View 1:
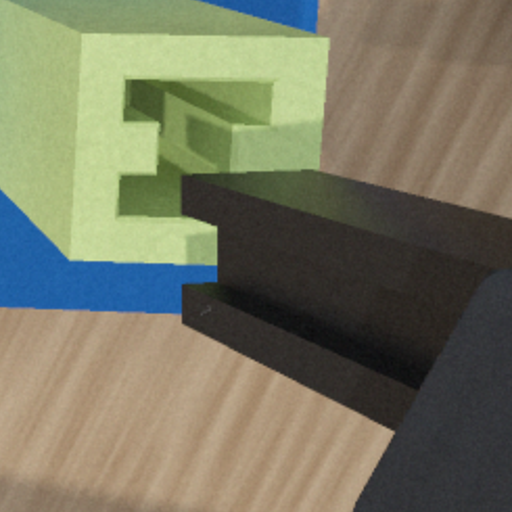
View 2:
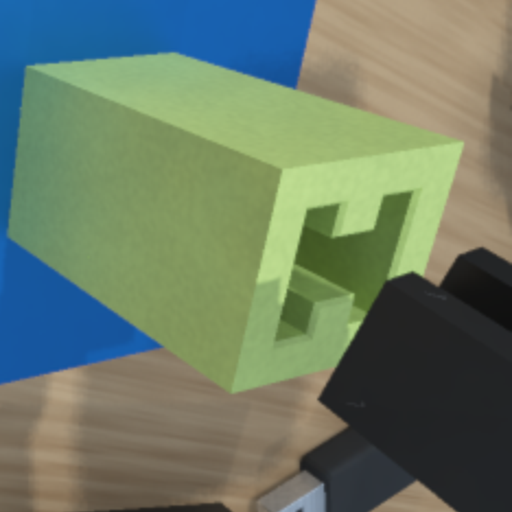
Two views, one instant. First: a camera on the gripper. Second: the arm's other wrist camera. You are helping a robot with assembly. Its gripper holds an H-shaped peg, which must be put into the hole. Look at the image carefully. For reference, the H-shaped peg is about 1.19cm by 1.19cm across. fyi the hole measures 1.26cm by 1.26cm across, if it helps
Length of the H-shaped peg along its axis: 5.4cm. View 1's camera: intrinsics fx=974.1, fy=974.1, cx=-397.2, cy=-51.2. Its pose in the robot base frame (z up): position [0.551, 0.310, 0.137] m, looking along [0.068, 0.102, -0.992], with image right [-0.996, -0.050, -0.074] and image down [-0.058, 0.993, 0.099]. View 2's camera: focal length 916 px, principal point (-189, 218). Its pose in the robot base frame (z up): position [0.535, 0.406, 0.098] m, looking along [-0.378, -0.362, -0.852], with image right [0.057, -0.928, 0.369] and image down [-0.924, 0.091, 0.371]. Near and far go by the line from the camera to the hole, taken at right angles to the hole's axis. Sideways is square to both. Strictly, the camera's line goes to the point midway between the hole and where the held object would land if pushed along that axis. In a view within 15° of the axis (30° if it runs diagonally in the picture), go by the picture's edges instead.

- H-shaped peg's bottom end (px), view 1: (248, 245)
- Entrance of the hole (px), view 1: (196, 151)
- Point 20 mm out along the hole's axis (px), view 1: (351, 240)
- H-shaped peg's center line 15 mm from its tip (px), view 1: (430, 312)
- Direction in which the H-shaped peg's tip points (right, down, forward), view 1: [-0.14, 0.01, 0.99]
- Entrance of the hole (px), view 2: (347, 268)
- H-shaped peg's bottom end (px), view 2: (398, 324)
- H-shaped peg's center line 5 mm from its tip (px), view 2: (460, 366)
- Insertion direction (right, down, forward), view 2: [-0.37, -0.37, 0.85]
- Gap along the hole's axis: 8.8 mm
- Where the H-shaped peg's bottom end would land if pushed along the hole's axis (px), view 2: (304, 275)
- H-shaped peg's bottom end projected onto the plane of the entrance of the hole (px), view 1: (190, 206)

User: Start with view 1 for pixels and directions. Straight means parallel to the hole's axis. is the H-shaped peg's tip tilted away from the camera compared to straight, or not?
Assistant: no

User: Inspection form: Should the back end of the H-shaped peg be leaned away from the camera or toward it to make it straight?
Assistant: The back end should be leaned 7° toward the camera.

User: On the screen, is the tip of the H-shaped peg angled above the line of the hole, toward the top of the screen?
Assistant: No

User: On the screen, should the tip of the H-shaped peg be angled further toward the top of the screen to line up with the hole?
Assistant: Yes

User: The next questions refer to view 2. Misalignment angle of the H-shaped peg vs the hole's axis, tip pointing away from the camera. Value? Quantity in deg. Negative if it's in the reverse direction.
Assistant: -11

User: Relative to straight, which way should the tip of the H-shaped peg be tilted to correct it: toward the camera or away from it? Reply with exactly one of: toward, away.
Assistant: away
